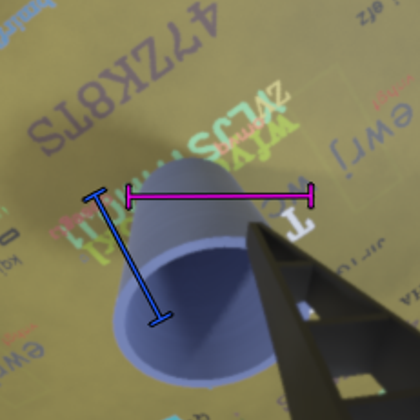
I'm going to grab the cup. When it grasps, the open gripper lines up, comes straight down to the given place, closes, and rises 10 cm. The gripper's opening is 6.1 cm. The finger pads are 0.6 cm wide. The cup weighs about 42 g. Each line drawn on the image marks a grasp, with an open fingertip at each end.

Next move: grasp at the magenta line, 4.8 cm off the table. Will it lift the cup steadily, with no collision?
No
